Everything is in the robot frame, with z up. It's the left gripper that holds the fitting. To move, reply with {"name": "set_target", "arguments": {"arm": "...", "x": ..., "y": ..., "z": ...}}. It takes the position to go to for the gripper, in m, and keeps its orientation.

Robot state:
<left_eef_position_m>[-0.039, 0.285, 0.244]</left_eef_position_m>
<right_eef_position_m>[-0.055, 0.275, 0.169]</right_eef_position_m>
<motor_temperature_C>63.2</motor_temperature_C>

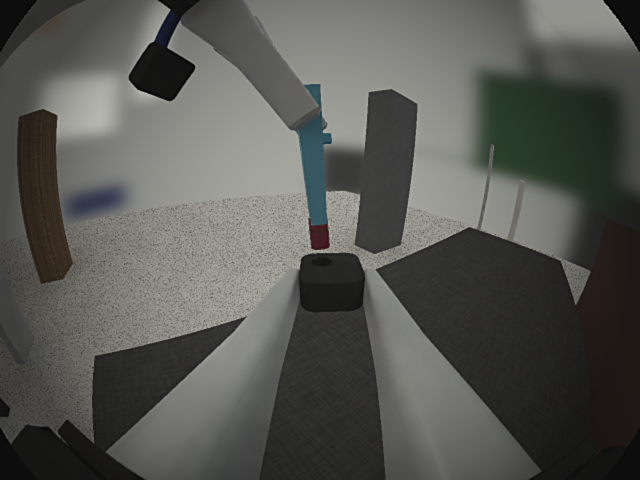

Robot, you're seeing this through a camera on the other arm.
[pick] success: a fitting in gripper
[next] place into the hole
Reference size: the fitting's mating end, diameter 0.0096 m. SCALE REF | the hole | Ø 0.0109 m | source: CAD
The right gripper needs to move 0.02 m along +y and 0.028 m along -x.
{"name": "set_target", "arguments": {"arm": "right", "x": -0.083, "y": 0.295, "z": 0.169}}
